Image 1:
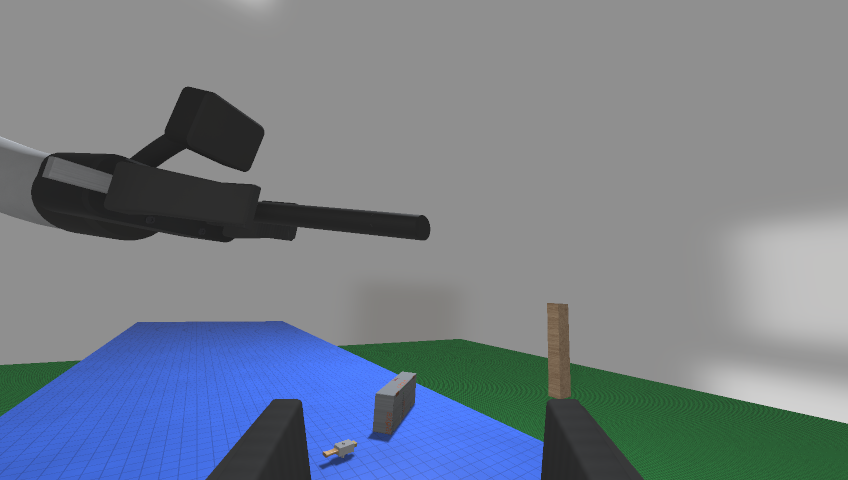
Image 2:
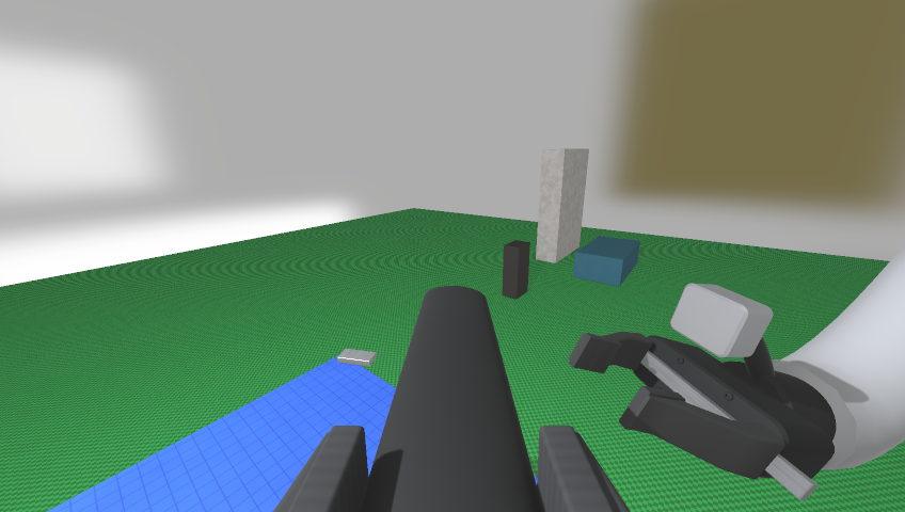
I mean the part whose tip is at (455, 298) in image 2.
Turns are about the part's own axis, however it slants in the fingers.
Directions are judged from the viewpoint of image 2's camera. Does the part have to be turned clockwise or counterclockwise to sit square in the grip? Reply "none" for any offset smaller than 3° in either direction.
counterclockwise
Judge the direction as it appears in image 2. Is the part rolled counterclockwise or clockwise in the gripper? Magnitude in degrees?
clockwise, 4.3°
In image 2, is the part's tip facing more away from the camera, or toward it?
away
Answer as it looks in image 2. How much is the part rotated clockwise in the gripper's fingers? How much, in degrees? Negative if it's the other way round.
4.3
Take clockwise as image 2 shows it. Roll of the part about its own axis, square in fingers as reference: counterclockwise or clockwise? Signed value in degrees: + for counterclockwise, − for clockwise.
-4.3
